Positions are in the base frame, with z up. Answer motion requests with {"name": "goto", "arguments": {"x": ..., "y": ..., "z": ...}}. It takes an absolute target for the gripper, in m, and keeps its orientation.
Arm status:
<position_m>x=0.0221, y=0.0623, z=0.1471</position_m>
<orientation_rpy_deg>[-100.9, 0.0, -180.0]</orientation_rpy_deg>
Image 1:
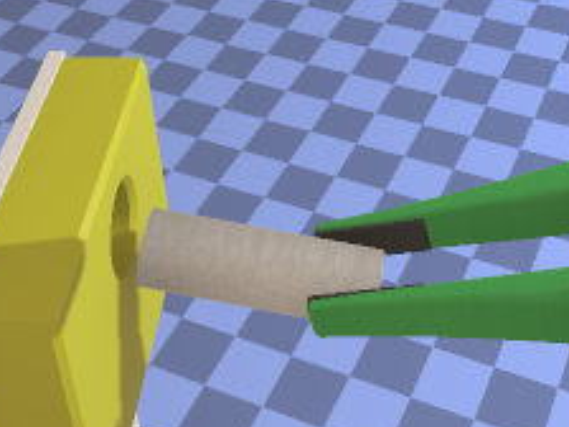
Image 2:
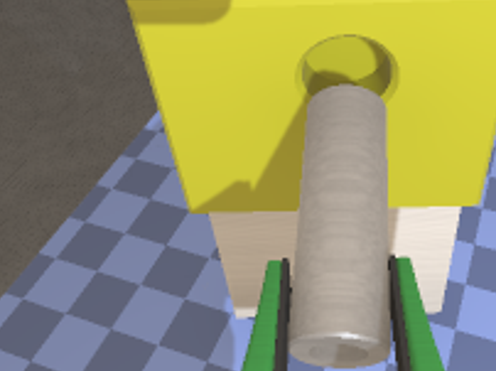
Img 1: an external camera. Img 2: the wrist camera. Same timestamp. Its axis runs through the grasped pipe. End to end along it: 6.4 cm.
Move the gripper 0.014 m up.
{"name": "goto", "arguments": {"x": 0.0221, "y": 0.0623, "z": 0.1611}}
